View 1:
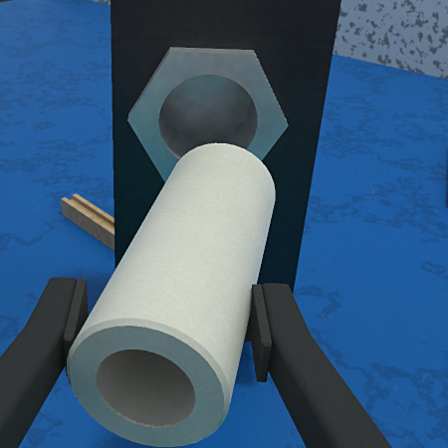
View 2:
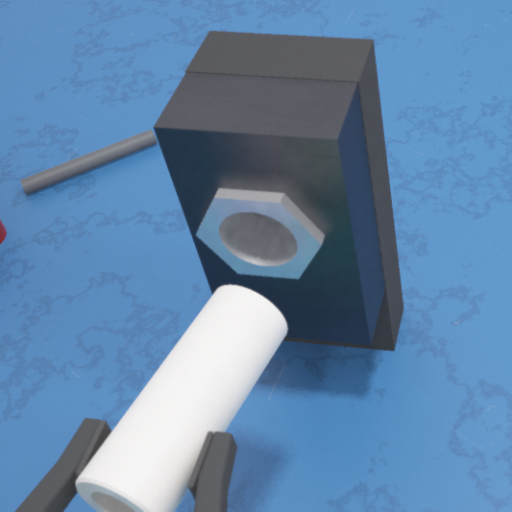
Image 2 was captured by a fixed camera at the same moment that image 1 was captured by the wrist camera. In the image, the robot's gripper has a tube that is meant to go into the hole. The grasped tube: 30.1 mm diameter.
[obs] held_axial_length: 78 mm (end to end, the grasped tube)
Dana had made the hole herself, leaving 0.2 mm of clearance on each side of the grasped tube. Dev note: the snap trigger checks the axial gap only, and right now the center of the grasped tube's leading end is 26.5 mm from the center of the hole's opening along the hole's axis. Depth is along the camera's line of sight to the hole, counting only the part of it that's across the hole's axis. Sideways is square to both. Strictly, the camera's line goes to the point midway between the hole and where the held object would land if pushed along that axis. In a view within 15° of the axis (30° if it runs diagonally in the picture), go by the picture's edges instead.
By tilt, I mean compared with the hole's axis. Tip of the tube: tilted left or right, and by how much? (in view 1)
Right by 13°
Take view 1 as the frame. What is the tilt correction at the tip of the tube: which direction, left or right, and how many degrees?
Left, 13°
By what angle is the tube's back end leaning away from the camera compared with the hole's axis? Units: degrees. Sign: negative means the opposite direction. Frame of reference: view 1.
-3
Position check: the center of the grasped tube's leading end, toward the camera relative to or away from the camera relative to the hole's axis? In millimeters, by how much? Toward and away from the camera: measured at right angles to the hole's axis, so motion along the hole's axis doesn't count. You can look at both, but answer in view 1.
10.7 mm away
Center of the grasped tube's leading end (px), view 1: (221, 193)
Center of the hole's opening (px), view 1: (207, 123)
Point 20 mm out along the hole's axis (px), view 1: (210, 149)
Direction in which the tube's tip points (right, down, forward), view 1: [0.24, -0.49, 0.84]
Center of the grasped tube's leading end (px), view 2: (250, 313)
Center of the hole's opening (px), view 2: (258, 240)
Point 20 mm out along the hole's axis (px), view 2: (241, 280)
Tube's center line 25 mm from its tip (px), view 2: (213, 368)
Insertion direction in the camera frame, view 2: [0.13, -0.68, 0.72]
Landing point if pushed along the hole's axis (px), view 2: (271, 258)
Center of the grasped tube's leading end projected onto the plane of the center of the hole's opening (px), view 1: (216, 154)
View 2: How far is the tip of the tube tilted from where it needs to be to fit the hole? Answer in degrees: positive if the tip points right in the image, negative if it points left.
+12°
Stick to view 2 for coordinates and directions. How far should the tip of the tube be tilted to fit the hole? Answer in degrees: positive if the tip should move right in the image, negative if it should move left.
-12°
